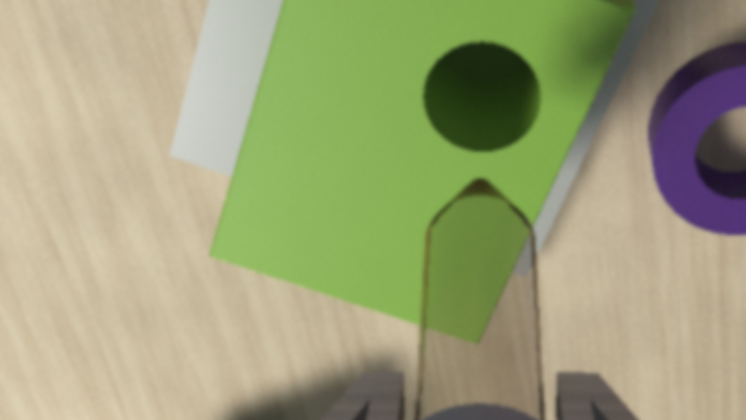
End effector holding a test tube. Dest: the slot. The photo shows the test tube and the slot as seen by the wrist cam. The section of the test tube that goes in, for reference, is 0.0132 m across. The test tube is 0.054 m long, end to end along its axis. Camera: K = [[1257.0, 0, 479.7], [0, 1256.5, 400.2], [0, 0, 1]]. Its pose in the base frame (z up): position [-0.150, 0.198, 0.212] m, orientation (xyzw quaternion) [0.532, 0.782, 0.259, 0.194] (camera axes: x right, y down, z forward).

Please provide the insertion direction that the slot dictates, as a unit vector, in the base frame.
[0.00, 0.00, -1.00]
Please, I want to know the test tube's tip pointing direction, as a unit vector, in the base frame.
[-0.06, -0.05, -1.00]
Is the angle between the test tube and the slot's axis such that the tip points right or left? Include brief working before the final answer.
Tip at [480, 188]
30 mm back along its center line: [480, 341]
If it were straight, that would be at [472, 324]
The difference has a component of 9.0 px right
At about 9.37 px/mm, that's 9.0 / 9.37 = 1.0 mm
Its rear end leans asin(1.0 / 30) = 2° that way, so its tip points left
Final answer: left
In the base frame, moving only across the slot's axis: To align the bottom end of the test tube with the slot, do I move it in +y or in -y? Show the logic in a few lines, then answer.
Move right ≈ -0.5 mm, along [-0.31, 0.95, 0.00]
Move away from the camera ≈ -4.3 mm, along [0.95, 0.31, 0.00]
y: -0.5 × 0.95 + -4.3 × 0.31 = -1.8 mm
Final answer: -y
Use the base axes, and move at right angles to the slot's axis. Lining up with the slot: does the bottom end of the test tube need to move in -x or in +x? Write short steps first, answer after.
Move right ≈ -0.5 mm, along [-0.31, 0.95, 0.00]
Move away from the camera ≈ -4.3 mm, along [0.95, 0.31, 0.00]
x: -0.5 × -0.31 + -4.3 × 0.95 = -3.9 mm
Final answer: -x
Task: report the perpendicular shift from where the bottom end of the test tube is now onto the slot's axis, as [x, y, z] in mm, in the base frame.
[-4.0, -1.8, 0.0]
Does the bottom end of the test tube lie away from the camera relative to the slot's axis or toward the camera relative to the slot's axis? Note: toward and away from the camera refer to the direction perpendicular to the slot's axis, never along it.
away
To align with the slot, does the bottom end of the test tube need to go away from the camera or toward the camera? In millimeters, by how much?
toward, 4.3 mm
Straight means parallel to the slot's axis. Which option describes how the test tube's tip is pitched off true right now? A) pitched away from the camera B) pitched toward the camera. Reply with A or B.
B
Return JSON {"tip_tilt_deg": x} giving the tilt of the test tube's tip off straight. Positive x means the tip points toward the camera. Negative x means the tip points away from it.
{"tip_tilt_deg": 4}
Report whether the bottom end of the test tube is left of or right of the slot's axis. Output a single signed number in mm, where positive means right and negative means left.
0.5
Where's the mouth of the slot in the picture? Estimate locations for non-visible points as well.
[481, 98]
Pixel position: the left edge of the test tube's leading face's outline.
[467, 188]
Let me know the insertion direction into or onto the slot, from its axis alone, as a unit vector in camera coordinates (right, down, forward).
[0.03, -0.61, 0.79]
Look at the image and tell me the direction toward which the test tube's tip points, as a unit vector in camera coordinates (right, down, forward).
[0.00, -0.67, 0.74]
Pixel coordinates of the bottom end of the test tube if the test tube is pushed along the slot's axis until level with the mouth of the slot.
[483, 128]
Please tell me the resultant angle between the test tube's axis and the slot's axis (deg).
5°
